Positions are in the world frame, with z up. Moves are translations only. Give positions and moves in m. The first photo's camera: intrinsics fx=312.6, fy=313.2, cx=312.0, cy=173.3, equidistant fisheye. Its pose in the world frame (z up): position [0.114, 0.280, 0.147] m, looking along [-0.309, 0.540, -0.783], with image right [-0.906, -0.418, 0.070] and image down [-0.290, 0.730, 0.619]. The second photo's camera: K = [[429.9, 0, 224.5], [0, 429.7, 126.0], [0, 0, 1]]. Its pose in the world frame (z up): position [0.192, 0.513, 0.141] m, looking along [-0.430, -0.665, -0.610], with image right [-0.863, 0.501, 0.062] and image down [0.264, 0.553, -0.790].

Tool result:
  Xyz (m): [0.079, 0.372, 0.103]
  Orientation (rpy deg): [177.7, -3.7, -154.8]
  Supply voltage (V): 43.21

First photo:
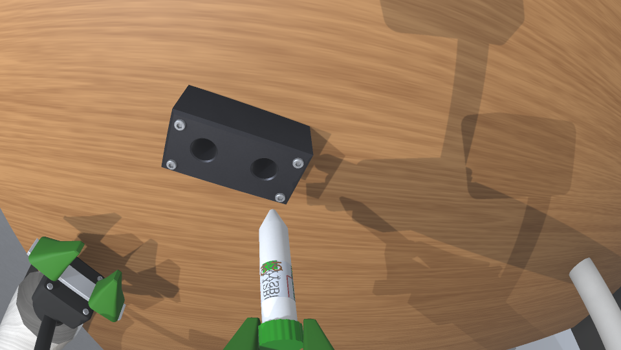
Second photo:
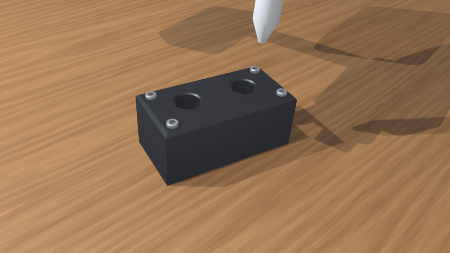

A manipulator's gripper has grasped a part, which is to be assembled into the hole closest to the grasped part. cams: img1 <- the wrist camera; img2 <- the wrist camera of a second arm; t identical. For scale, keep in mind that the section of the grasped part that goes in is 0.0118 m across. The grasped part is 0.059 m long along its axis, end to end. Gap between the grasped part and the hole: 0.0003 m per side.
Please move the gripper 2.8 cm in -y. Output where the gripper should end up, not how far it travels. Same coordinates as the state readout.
[0.079, 0.344, 0.103]
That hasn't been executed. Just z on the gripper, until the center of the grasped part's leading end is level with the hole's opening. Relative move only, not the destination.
[0.000, 0.000, -0.024]
